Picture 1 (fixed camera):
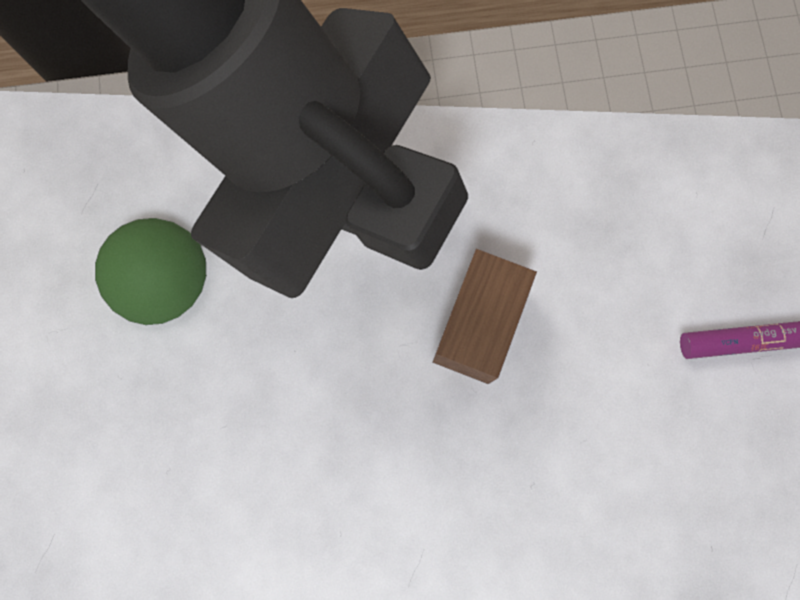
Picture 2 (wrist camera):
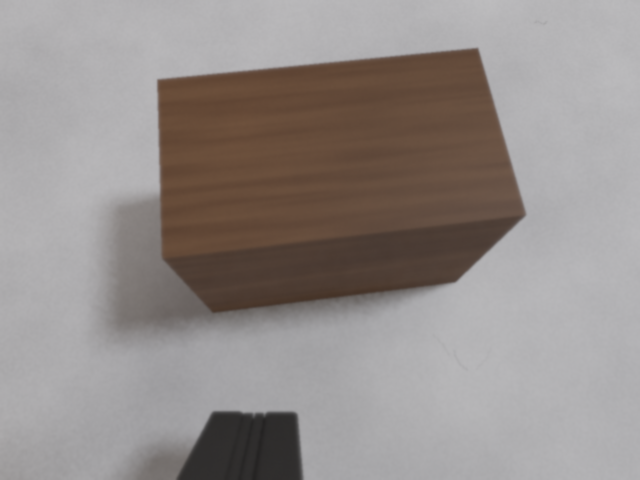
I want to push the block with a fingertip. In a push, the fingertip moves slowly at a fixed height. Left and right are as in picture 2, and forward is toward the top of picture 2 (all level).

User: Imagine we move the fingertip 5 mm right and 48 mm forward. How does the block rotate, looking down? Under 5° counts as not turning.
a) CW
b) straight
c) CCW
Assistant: a

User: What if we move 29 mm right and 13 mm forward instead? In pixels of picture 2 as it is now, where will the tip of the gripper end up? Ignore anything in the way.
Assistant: (411, 387)
